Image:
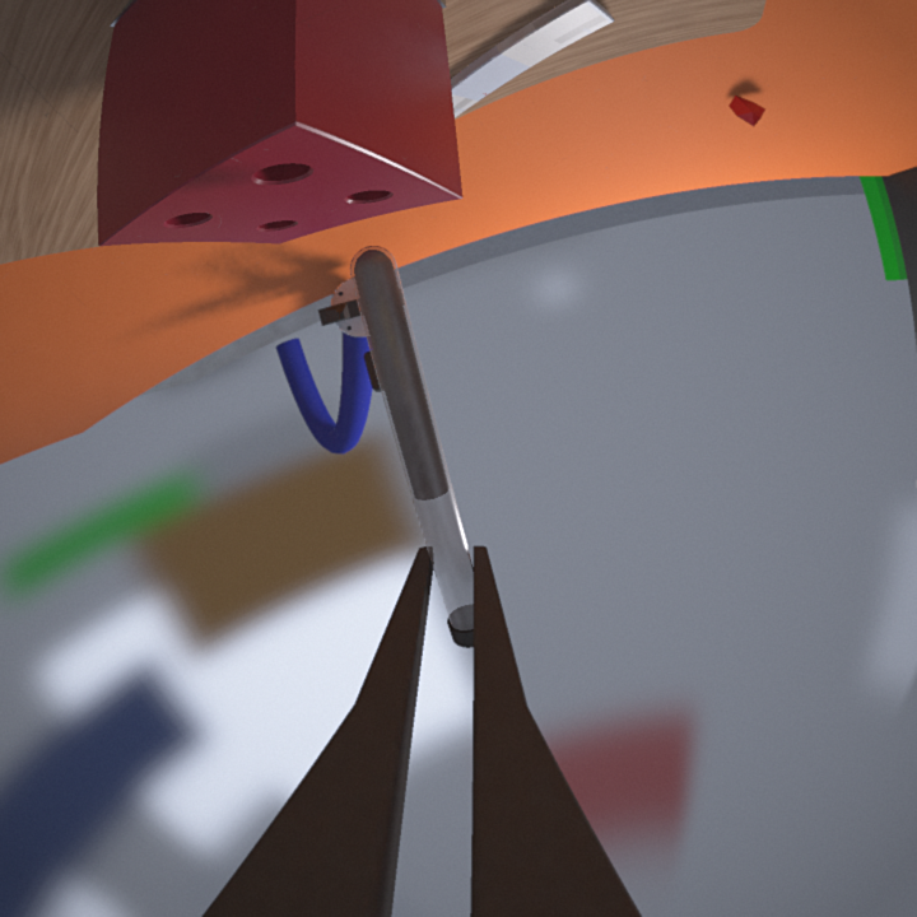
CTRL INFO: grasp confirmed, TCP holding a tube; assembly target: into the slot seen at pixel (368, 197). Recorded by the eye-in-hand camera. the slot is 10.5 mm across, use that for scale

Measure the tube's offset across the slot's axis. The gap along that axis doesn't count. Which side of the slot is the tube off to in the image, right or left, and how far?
Left, 1.2 mm
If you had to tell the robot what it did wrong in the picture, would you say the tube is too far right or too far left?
I'd say it's too far left.
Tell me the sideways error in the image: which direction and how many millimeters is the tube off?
Left, 1.2 mm
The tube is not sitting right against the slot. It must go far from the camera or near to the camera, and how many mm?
Far from the camera, by 12.6 mm.
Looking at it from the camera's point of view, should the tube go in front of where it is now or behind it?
behind
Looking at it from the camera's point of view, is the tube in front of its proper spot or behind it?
front
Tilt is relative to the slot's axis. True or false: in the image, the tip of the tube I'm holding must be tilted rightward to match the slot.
True
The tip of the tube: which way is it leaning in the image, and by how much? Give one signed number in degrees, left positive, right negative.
8°
